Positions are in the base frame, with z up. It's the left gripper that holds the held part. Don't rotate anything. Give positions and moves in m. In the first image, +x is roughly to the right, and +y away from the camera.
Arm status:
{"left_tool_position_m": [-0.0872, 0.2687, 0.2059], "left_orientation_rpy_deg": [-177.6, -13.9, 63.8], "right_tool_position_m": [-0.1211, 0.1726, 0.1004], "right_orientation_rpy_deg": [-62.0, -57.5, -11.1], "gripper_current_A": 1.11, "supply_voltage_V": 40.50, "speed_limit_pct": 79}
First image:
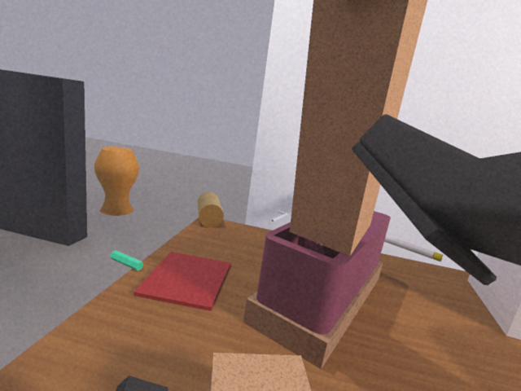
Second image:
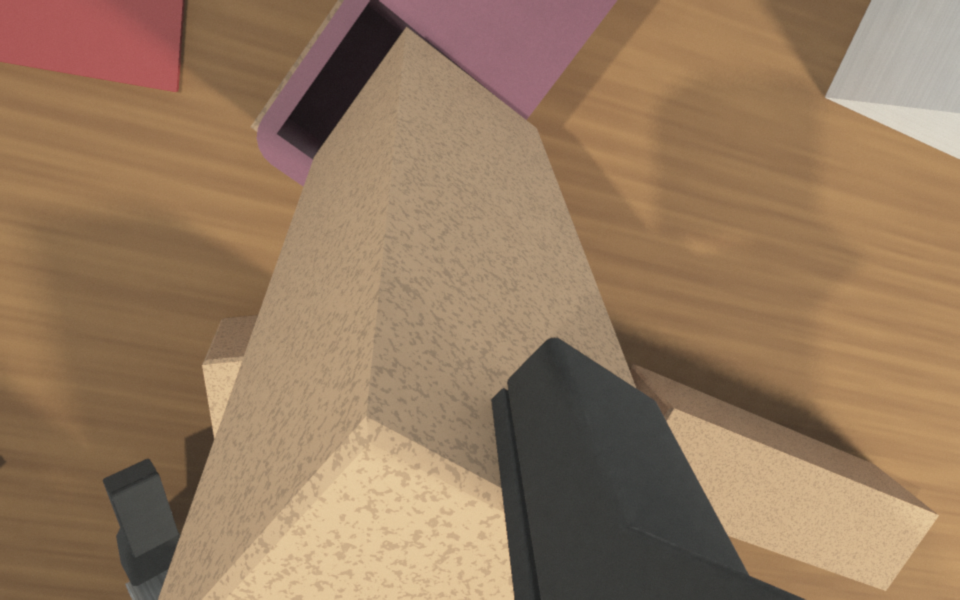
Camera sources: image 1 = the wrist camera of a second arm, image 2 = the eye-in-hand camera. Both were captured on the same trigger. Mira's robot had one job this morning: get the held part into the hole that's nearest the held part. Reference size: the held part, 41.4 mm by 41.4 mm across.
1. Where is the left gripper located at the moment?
[-0.0872, 0.2687, 0.2059]
